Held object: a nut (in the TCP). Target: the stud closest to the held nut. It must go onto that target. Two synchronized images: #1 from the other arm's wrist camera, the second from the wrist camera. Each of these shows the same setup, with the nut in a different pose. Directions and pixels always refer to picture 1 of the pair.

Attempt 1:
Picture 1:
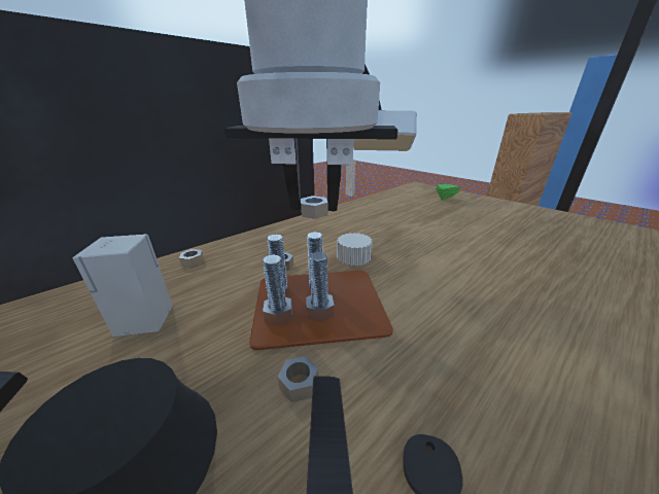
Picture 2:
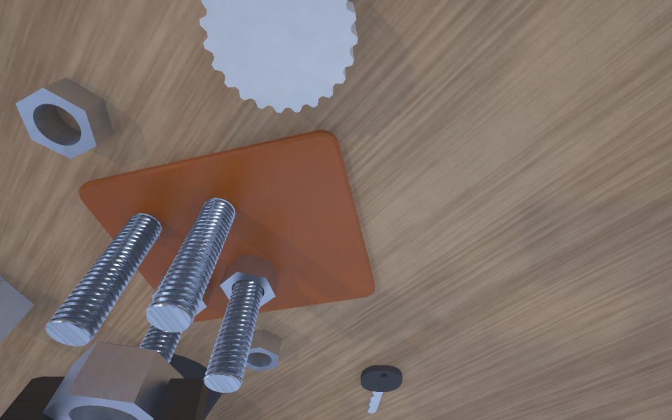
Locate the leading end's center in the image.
[314, 213]

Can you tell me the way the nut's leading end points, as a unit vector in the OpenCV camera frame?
[0.01, 0.88, 0.48]

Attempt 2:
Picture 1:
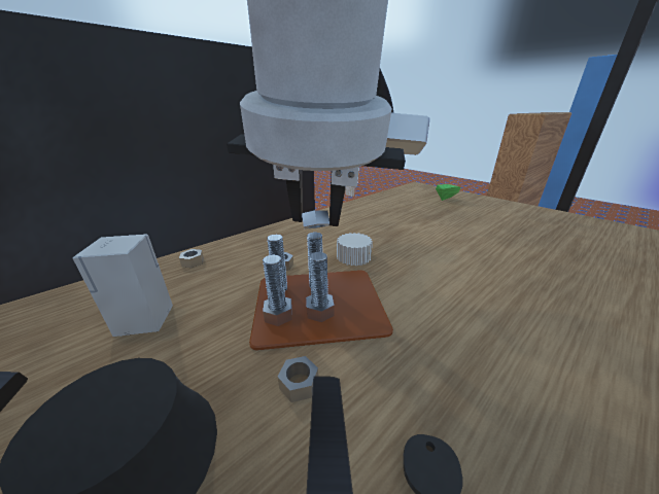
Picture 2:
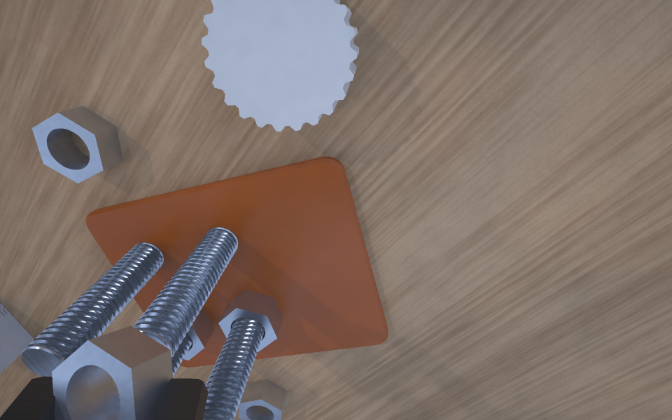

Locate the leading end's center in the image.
[316, 226]

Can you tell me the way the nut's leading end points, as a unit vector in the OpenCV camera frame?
[0.13, 0.99, -0.05]

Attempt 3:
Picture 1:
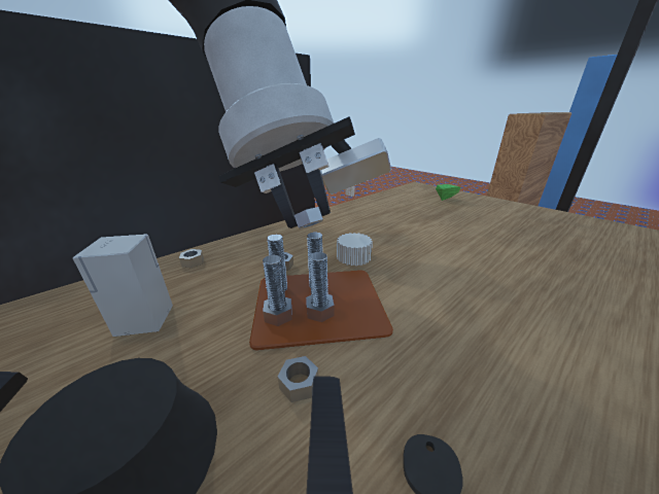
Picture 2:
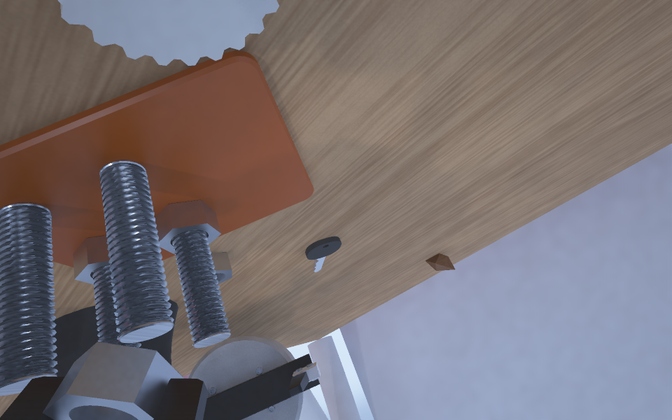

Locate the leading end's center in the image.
[311, 224]

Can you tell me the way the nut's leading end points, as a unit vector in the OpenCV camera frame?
[0.33, 0.94, -0.02]

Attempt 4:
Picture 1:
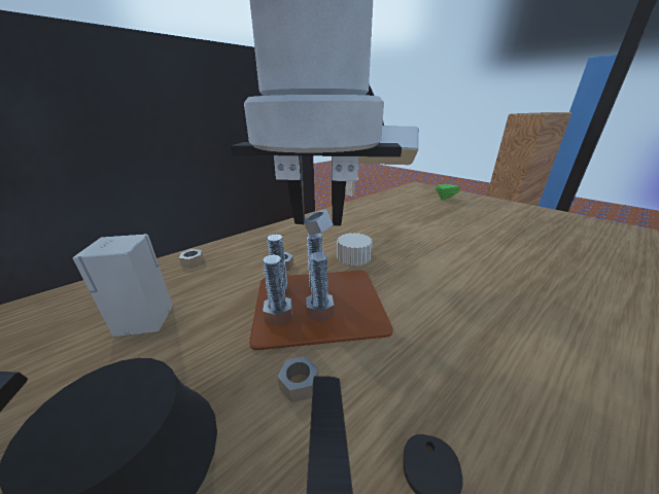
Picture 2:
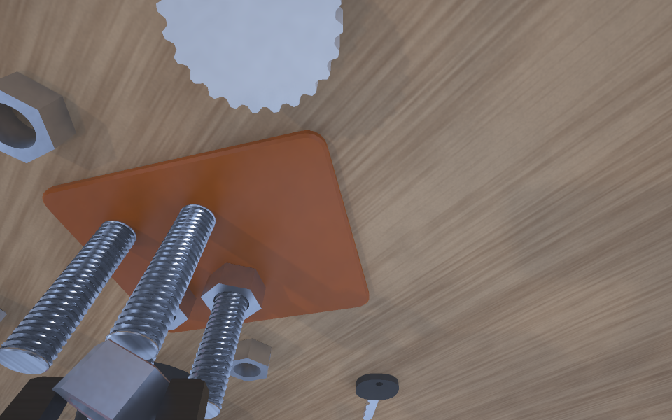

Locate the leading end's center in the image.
[320, 227]

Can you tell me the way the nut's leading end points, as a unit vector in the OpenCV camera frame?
[0.38, 0.83, 0.41]
